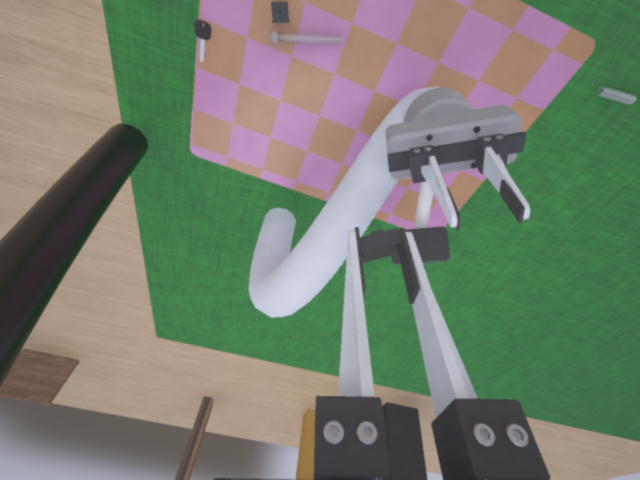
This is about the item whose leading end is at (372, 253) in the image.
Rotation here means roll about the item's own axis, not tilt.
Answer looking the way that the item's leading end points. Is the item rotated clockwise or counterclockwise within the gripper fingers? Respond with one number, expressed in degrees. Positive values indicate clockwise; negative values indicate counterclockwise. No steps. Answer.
-17
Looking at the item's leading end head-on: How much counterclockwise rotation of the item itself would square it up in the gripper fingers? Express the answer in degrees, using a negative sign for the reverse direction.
17
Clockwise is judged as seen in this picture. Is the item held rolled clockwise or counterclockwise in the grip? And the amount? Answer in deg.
17 degrees counterclockwise
